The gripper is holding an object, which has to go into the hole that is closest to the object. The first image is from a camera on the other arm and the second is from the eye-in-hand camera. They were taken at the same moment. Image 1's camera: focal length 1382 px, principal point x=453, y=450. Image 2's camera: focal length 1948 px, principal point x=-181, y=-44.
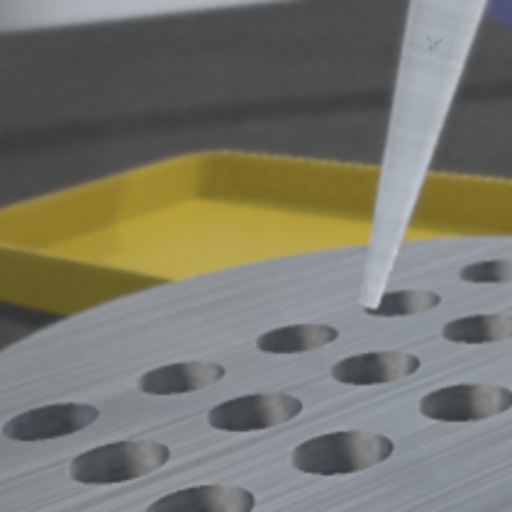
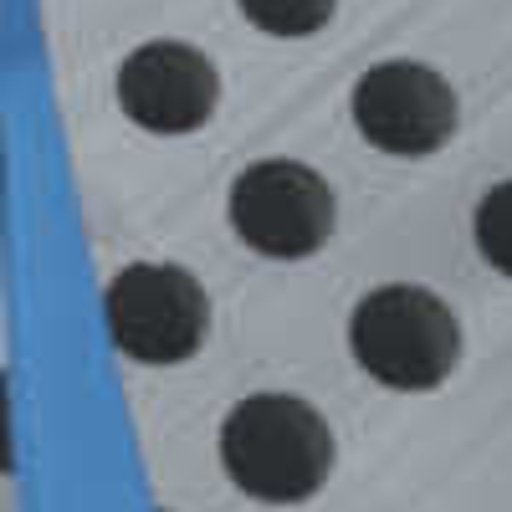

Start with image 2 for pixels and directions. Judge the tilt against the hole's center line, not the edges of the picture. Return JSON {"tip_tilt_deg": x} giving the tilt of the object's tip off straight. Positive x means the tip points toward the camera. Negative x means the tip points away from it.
{"tip_tilt_deg": -13}
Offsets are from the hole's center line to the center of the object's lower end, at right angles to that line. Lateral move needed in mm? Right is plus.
1.5 mm
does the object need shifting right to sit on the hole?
yes
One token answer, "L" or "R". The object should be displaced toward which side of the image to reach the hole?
R
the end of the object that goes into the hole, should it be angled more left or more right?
left
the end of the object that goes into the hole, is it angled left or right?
right
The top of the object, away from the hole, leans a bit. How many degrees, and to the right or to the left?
17° to the left
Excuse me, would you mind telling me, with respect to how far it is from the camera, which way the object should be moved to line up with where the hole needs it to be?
Nearer the camera
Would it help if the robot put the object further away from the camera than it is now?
No
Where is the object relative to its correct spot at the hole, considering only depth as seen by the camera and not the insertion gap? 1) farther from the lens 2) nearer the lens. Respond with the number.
1
